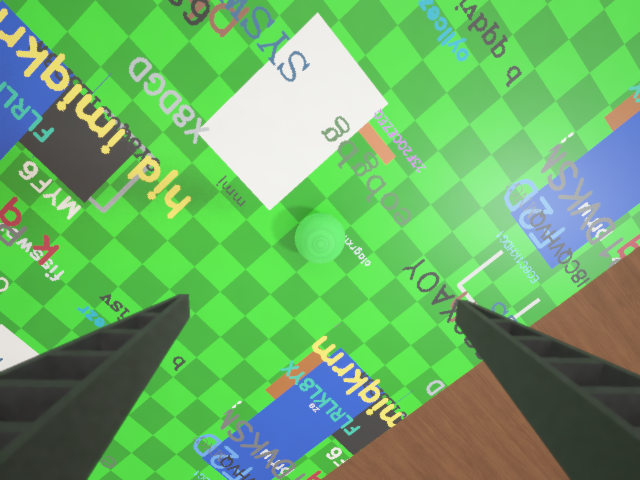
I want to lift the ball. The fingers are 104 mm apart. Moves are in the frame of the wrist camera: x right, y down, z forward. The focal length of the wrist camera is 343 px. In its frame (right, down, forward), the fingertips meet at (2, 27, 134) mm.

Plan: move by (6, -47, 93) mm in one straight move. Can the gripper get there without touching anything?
Yes

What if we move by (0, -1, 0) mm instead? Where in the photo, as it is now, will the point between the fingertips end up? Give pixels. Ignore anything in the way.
(324, 304)

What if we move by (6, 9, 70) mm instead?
(333, 300)

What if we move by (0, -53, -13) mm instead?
(325, 163)

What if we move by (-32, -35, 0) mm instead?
(242, 217)

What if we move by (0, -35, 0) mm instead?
(324, 218)

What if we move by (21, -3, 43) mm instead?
(364, 285)

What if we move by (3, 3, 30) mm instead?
(330, 301)

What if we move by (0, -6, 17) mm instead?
(324, 287)
